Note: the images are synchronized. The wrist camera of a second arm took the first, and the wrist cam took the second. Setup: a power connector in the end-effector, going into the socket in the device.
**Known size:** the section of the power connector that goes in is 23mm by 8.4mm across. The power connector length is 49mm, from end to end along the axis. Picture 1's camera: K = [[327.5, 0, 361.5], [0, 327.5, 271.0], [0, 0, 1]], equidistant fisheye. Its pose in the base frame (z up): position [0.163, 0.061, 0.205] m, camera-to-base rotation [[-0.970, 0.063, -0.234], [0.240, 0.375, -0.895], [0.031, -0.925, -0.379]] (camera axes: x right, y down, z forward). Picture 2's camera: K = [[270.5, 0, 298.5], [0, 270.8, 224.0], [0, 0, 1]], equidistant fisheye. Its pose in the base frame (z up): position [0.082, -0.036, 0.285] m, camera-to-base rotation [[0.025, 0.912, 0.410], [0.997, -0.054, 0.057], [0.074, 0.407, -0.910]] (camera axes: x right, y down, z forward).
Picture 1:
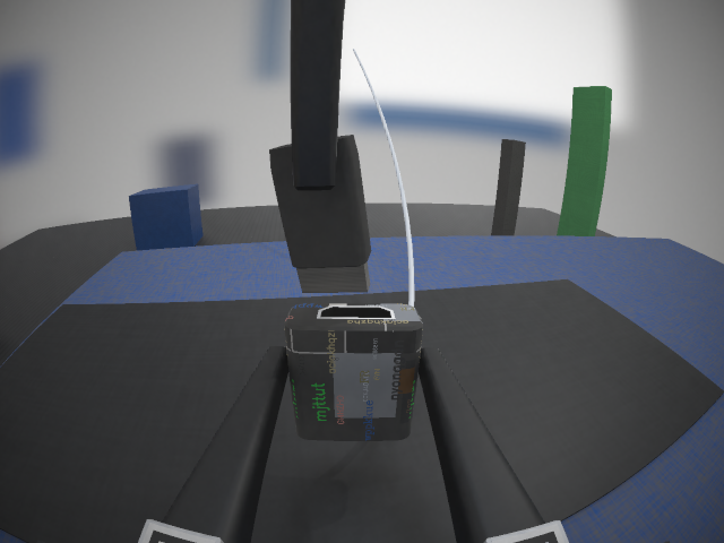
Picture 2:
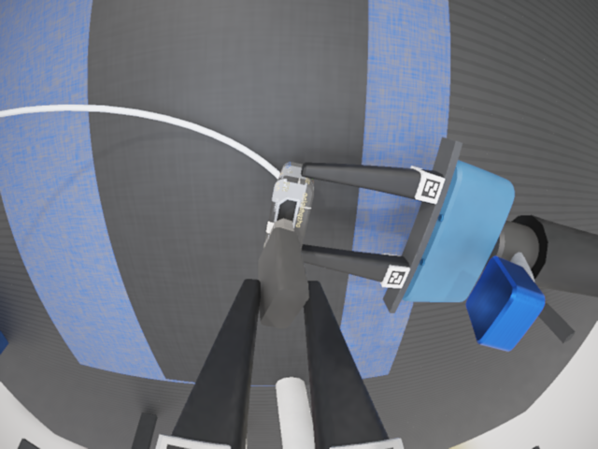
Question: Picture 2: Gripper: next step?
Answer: Swing the power connector's rear end 10.9° left and 8.3° closer to the camera, pivoting on its leading end. Turn it 12.7° counterclockwise, as seen from its rear end. Shift the power connector 3 mm right and 7 mm closer to the camera. Then guide it straight in.
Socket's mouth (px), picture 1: (355, 312)
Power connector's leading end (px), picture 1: (337, 286)
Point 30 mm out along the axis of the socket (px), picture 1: (356, 225)
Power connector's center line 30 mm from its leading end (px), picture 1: (321, 202)
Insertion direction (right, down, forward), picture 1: [-0.02, 0.96, 0.28]
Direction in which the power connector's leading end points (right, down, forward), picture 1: [0.13, 0.88, 0.45]
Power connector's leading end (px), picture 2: (276, 236)
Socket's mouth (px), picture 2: (285, 219)
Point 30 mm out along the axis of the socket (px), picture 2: (279, 245)
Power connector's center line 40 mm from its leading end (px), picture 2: (281, 293)
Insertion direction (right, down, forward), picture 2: [0.03, -0.40, 0.92]
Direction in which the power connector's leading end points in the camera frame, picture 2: [-0.12, -0.56, 0.82]
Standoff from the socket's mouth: 8 mm
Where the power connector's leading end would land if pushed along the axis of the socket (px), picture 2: (277, 229)
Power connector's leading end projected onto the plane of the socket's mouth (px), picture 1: (337, 308)
